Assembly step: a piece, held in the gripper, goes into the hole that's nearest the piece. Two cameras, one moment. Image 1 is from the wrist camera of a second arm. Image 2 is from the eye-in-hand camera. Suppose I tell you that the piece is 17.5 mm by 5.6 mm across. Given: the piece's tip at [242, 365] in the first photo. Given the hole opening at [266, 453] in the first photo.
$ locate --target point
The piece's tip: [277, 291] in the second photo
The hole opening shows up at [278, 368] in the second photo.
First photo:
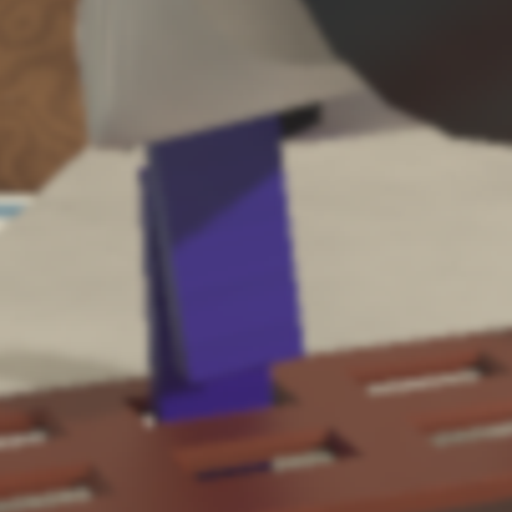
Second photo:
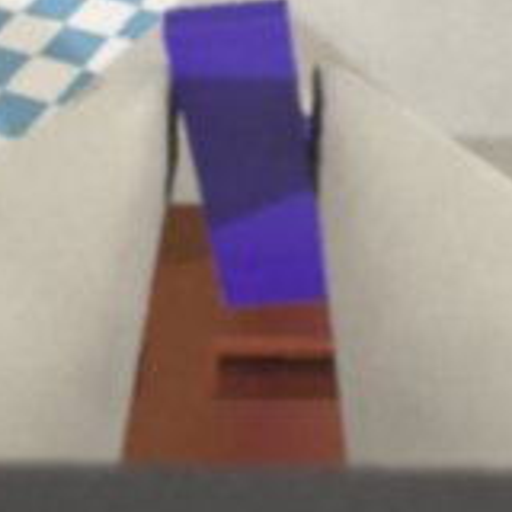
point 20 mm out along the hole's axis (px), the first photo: [262, 316]
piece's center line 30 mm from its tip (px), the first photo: [214, 158]
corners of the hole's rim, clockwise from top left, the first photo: [181, 452], [325, 431], [351, 453], [203, 476]
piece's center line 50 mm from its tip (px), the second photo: [236, 72]
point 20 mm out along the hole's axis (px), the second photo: [276, 294]
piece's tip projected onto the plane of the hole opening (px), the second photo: [278, 328]
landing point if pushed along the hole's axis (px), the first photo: [244, 433]
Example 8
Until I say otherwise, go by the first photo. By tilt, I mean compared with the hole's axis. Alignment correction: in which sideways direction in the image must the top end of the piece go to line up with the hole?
Right
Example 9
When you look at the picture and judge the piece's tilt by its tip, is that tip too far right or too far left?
The tip is too far right.
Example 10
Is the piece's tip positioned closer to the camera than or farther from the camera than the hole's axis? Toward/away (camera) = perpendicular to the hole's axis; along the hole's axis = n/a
farther
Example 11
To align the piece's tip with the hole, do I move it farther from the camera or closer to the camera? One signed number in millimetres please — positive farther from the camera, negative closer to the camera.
-7.9
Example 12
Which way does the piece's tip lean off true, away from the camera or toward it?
Away
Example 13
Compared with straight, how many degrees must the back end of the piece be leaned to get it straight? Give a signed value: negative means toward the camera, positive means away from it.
+2°
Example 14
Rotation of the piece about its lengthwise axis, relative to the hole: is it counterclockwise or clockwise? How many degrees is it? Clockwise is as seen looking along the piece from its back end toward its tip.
counterclockwise, 2°
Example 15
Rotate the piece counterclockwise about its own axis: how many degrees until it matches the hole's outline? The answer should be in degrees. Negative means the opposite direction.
-2
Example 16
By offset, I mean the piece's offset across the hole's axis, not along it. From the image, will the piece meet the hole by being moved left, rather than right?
No
